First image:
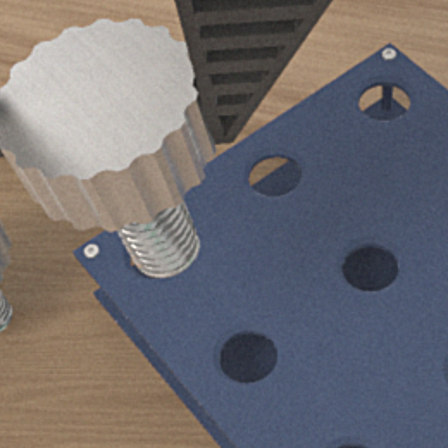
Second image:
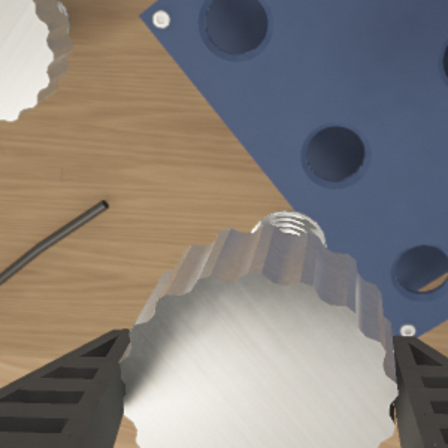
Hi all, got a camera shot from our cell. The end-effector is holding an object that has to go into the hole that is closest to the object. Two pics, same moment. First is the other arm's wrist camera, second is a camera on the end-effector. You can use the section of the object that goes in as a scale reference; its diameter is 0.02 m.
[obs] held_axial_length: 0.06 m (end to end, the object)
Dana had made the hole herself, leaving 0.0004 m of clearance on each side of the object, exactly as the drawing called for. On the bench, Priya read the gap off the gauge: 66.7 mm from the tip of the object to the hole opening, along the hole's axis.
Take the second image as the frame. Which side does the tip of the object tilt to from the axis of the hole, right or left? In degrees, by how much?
4° right

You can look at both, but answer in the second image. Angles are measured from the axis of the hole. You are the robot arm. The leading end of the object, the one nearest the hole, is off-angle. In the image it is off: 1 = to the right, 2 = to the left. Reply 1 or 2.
1
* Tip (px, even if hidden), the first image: (166, 250)
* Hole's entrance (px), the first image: (247, 353)
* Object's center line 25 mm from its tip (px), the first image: (140, 194)
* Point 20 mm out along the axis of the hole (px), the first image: (240, 325)
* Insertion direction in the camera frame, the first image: [0.07, 0.44, 0.89]
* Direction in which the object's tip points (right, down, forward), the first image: [0.15, 0.45, 0.88]
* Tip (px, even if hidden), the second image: (288, 244)
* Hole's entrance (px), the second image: (335, 156)
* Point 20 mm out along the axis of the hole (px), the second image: (339, 176)
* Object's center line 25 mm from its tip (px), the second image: (277, 294)
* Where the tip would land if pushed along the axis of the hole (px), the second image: (291, 158)
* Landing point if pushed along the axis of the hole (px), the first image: (203, 359)
